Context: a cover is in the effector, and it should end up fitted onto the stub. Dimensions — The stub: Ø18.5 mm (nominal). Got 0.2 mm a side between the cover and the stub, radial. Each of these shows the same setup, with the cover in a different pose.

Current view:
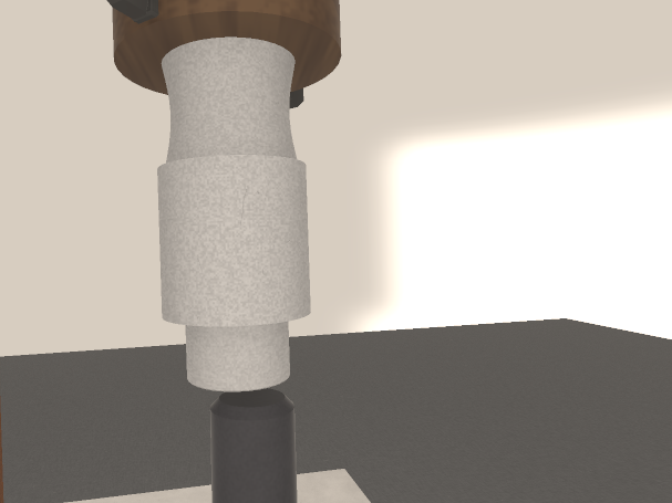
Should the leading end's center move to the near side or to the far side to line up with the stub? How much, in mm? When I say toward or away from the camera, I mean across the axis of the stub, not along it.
2.3 mm to the near side
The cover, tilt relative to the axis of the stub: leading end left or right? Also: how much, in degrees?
0 deg
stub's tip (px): [252, 396]
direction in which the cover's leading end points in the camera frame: [0.03, 1.00, 0.00]

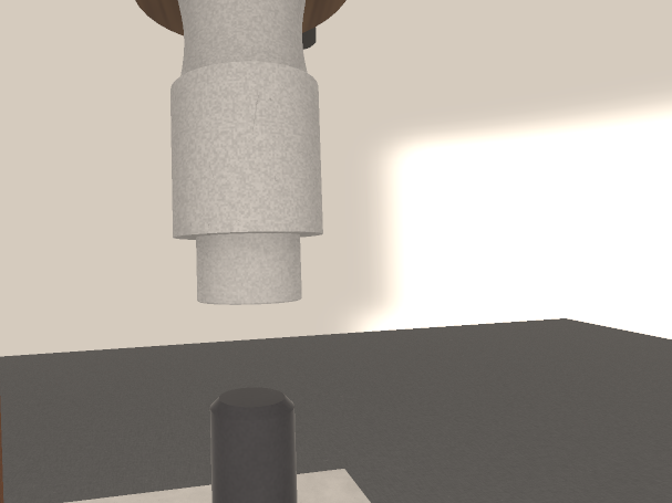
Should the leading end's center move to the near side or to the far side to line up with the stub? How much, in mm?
0.0 mm
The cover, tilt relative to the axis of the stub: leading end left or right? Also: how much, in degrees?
0 deg
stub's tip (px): [252, 396]
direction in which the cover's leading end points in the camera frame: [0.02, 1.00, -0.04]

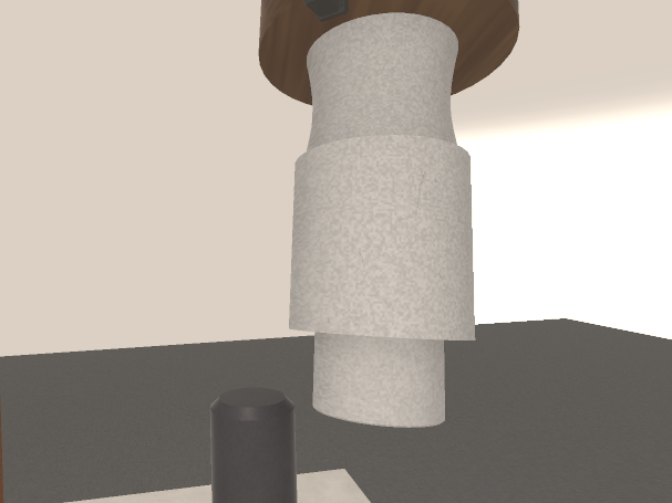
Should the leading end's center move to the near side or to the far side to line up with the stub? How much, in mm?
14.2 mm to the far side
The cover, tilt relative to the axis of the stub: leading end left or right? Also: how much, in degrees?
4 deg left
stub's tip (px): [252, 396]
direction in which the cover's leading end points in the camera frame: [-0.05, 0.99, -0.16]

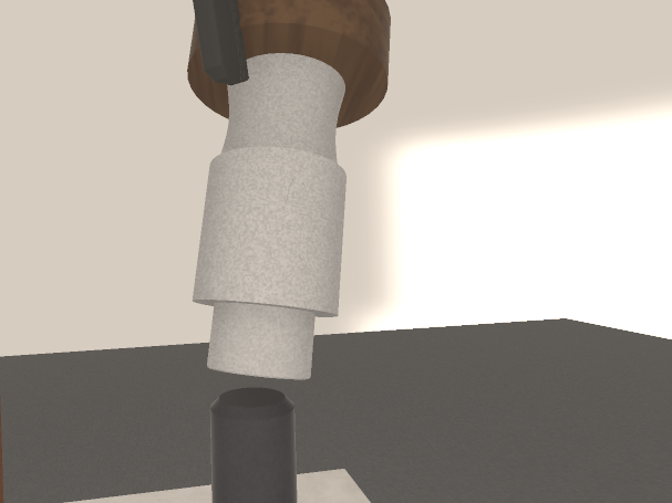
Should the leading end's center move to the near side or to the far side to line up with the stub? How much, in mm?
1.0 mm to the near side
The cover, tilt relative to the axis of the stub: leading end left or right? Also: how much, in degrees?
7 deg left
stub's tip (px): [252, 396]
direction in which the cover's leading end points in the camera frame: [-0.10, 0.97, -0.21]

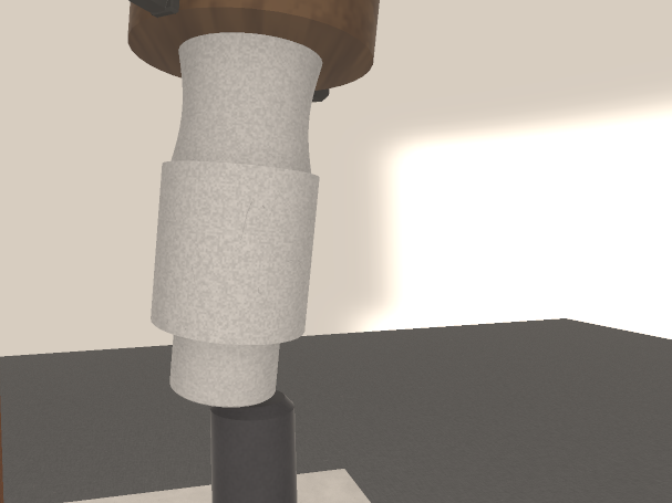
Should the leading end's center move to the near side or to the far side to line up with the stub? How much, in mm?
0.2 mm to the far side
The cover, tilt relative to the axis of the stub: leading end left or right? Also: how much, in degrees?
6 deg left
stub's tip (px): [252, 396]
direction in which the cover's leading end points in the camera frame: [-0.09, 0.99, 0.07]

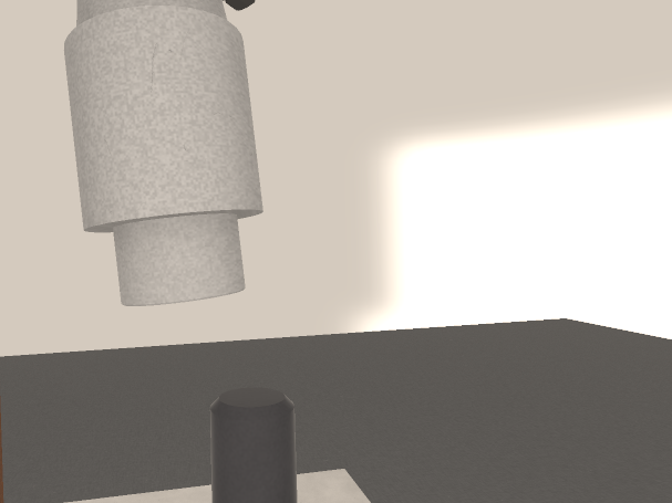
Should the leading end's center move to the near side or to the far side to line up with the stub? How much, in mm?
14.7 mm to the far side
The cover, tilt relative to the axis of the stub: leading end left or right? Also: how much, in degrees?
5 deg right
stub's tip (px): [252, 396]
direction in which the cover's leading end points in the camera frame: [0.12, 0.99, -0.02]

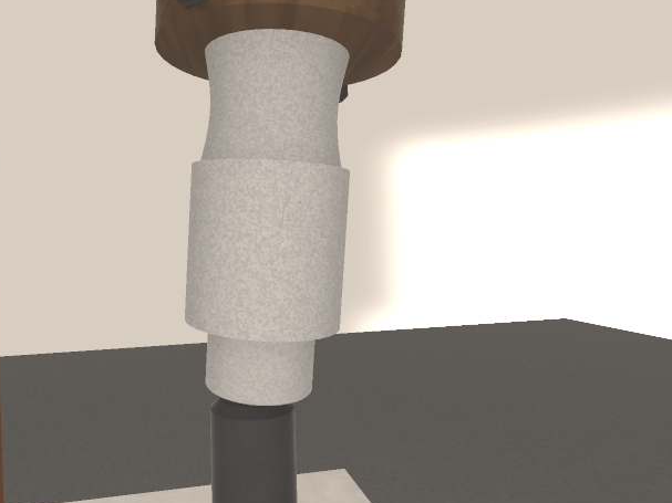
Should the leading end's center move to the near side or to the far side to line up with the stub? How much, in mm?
1.1 mm to the far side
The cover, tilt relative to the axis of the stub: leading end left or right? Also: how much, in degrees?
4 deg left
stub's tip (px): [252, 396]
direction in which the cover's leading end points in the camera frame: [-0.05, 1.00, 0.06]

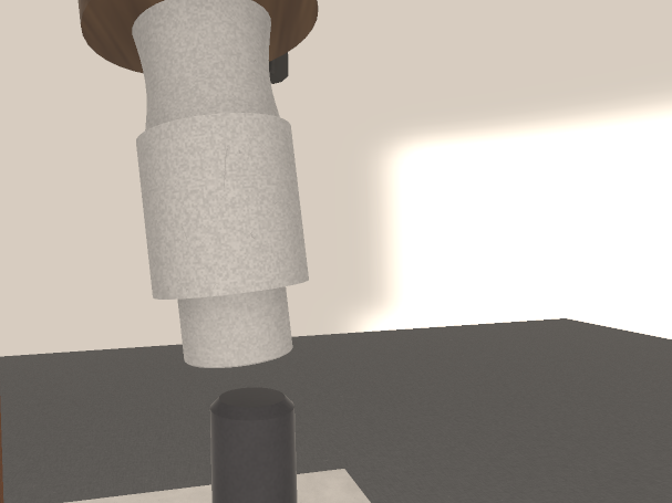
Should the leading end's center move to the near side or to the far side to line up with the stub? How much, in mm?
3.6 mm to the far side
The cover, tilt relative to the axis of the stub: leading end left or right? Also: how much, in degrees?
5 deg right
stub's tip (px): [252, 396]
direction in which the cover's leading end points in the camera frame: [0.11, 0.99, -0.03]
